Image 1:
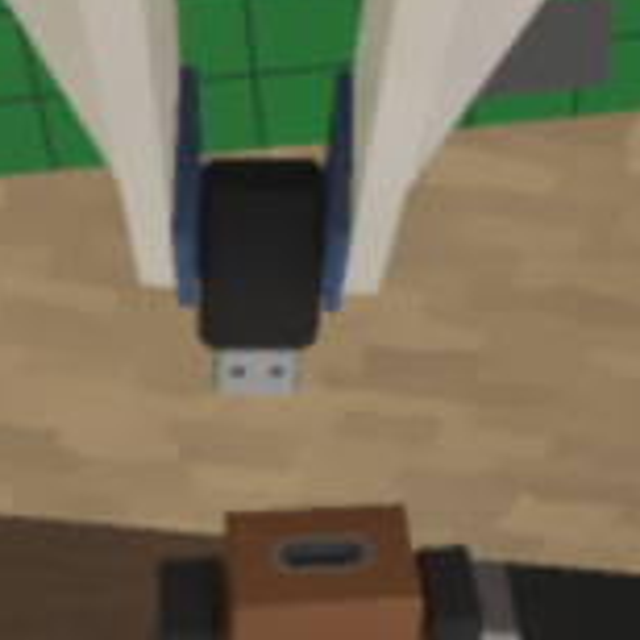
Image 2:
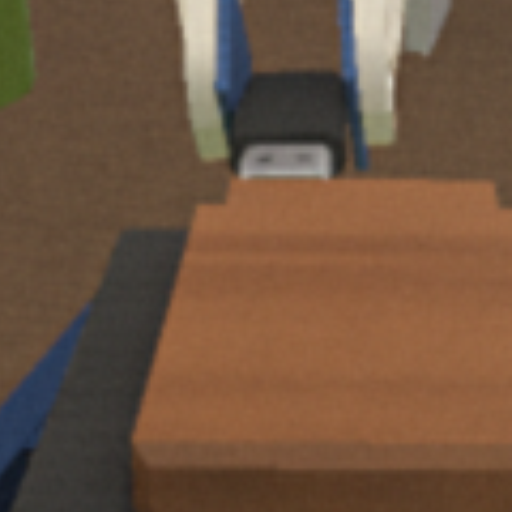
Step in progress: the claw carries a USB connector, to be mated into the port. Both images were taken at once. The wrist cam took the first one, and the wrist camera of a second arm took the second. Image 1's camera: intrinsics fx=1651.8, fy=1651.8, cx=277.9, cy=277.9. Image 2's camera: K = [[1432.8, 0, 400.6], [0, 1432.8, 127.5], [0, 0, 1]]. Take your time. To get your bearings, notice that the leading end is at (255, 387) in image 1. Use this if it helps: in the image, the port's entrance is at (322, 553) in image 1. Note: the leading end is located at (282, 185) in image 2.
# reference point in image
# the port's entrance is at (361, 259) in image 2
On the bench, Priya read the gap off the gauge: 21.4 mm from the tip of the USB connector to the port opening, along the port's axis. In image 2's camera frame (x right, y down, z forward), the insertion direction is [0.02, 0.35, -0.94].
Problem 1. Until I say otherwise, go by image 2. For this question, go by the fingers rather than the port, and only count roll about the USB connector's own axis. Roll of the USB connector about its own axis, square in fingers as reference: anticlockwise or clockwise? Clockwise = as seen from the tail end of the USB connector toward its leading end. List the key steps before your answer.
Across its leading end, its midline runs from (237, 186) to (328, 184)
Square in the fingers, that would run from (237, 189) to (328, 181)
So it's rolled about 4° anticlockwise
Answer: anticlockwise
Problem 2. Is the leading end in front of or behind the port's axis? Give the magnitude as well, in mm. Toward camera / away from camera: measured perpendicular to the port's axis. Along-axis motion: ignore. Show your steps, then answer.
Image 2: leading end at (282, 185), port at (361, 259)
Image 1: leading end at (255, 387), port at (322, 553)
Let g be the gap along the axis, d the offset away from image 2's camera, and s the offset to the right in image 2
s ≈ -6.9 mm
In image 2 it looks 6.6 mm out along the axis: 0.44 g - 0.9 d - 0.07 s = 6.6
In image 1 it looks 15.2 mm out along the axis: 0.65 g + 0.74 d + 0.19 s = 15.2
Solving: g = 21.3 mm, d = 3.6 mm
Answer: 3.6 mm behind
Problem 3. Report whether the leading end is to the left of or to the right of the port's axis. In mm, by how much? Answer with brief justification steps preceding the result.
Leading end at (282, 185), port at (361, 259)
Gap along the axis ≈ 21.4 mm
Pushed straight in, it lands at (266, 294)
Its miss has a component of 91.7 px to the left
Scale that way ≈ 13.22 px/mm
Offset = 91.7 / 13.22 = 6.9 mm
Answer: 6.9 mm left
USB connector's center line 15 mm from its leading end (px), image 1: (259, 267)
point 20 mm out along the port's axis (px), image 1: (332, 417)
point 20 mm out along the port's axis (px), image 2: (362, 160)
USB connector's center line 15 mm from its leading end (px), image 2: (291, 126)
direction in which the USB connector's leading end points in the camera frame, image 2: [0.02, 0.35, -0.94]
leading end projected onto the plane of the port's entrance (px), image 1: (250, 534)
